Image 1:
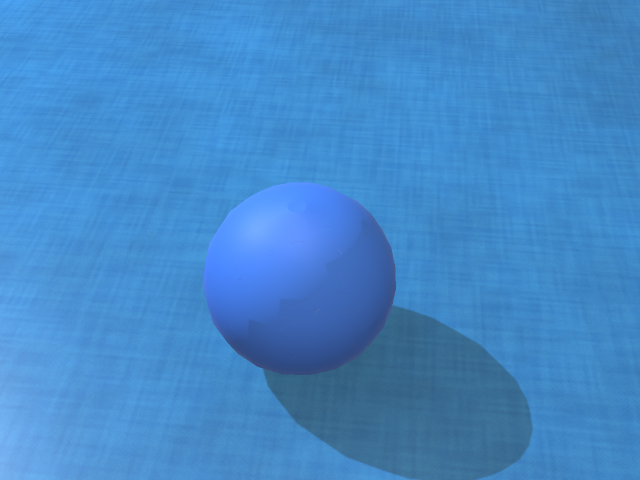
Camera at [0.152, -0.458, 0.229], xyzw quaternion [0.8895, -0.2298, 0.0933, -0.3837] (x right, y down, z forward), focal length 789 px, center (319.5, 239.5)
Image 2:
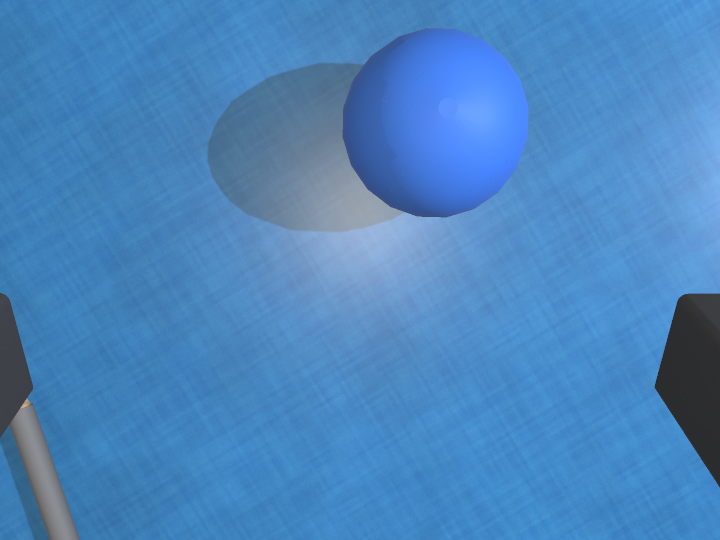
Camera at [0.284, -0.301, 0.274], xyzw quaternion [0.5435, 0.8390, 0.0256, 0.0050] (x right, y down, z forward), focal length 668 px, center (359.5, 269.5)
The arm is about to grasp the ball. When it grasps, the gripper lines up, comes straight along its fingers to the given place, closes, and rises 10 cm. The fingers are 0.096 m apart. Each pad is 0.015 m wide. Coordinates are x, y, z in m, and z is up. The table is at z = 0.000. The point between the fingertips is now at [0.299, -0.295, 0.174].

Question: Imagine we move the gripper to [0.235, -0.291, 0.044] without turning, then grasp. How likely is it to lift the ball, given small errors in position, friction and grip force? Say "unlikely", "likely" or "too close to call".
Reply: too close to call
